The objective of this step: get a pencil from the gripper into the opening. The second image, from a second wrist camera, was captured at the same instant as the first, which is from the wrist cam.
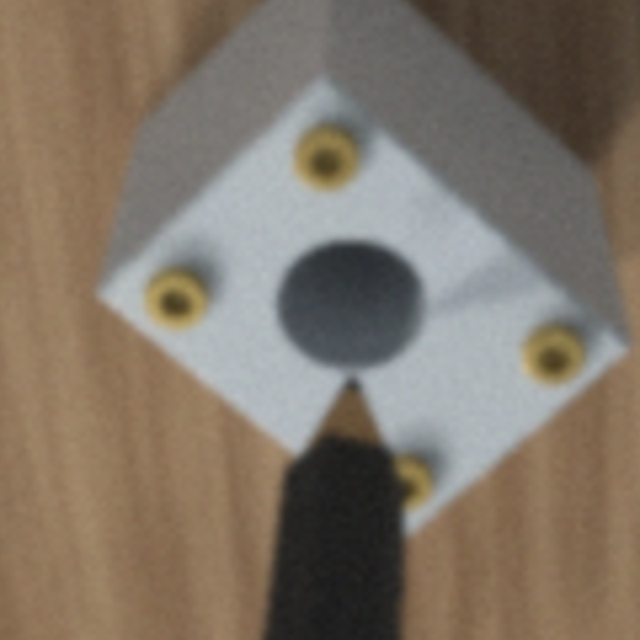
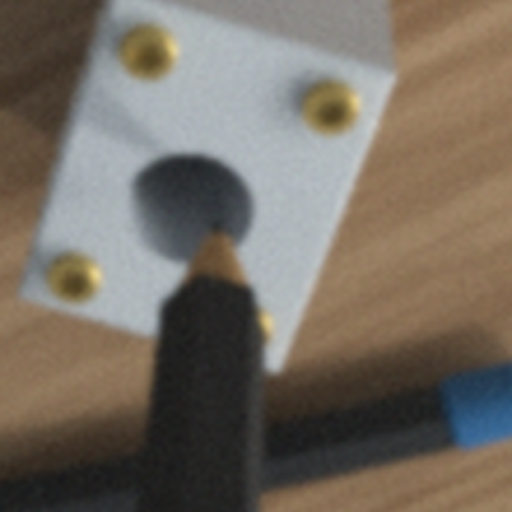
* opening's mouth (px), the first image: (351, 306)
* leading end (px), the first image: (352, 379)
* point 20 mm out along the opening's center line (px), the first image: (349, 419)
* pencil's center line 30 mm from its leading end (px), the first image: (338, 570)
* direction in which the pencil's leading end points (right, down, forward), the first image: [0.02, -0.32, 0.95]
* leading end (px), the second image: (219, 224)
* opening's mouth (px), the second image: (189, 209)
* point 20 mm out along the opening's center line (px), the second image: (177, 305)
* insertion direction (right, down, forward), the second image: [0.00, -0.29, 0.96]
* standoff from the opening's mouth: 6.7 mm
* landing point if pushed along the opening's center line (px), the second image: (222, 194)
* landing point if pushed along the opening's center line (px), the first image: (353, 343)
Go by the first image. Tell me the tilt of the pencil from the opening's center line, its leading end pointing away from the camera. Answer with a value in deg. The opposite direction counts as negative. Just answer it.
0.4
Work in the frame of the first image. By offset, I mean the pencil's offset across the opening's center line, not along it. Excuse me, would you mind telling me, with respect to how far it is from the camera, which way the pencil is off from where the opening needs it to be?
Too far from the camera
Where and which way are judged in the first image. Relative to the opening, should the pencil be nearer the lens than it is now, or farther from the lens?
Nearer
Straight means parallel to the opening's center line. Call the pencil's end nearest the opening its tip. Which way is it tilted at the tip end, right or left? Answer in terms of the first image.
right
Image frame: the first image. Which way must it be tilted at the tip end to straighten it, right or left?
left
